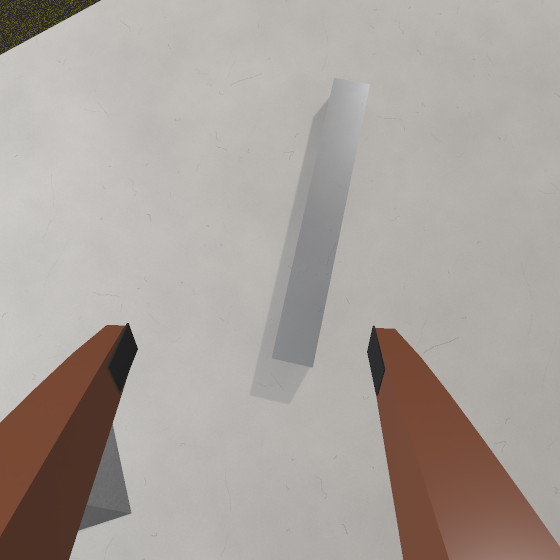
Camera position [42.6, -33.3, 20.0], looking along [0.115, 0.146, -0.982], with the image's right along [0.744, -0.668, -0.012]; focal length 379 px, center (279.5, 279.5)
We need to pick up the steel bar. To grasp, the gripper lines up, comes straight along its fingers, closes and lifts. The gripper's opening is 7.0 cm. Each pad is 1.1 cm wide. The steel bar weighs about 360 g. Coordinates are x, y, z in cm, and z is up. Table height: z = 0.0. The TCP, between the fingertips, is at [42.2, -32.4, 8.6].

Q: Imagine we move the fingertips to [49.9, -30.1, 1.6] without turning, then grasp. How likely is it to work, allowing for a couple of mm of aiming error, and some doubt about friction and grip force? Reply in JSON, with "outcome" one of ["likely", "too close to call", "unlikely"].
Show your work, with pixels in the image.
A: Open fingertips: [278, 206] and [416, 206]
Their height above the table: 1.6 cm
Way in: clear.
The fingers overlap it by 0.4 cm from their tips.
Width at the pads: 2.0 cm
Once gripped, the pads press on it about 10° from head-on.
Weight: about 360 g
Center of mass: [322, 216]
The pads can hold that.
Answer: {"outcome": "likely"}

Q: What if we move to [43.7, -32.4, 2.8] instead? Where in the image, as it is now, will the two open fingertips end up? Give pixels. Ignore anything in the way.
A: [210, 318] and [365, 320]

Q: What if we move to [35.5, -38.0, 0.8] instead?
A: [160, 534] and [313, 537]

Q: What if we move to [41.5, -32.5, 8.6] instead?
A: [118, 352] and [355, 355]

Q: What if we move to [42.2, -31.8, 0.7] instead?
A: [188, 333] and [327, 334]

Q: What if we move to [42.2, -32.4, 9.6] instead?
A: [119, 334] and [377, 337]

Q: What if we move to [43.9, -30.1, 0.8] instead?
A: [193, 286] and [329, 287]
